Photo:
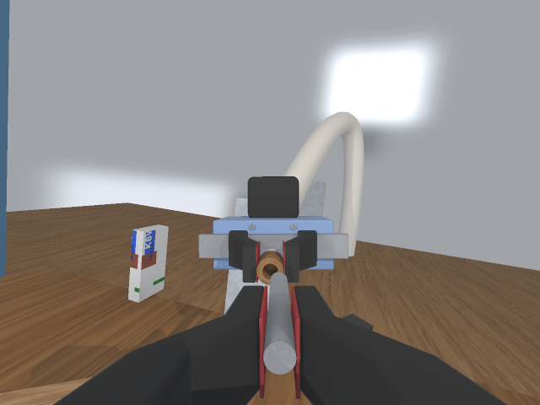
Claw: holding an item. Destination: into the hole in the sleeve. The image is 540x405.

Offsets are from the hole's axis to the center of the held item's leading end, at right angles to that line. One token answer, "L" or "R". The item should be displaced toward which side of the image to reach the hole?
L
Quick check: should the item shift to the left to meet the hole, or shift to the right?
It should shift to the left.
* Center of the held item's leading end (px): (278, 280)
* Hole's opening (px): (270, 271)
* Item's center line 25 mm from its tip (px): (279, 302)
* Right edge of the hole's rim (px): (278, 272)
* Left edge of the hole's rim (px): (262, 271)
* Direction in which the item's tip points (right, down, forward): [0.03, -0.01, 1.00]
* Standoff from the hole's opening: 14.4 mm
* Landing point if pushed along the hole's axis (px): (278, 271)
